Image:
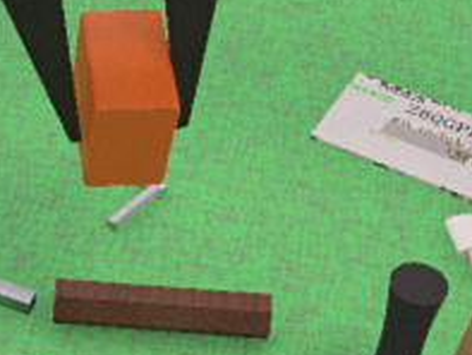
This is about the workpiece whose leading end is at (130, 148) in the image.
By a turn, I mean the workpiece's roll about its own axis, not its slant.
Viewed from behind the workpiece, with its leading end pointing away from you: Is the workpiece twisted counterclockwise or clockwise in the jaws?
counterclockwise

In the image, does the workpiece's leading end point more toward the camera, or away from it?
toward

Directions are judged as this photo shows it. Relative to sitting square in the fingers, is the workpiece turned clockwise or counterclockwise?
clockwise
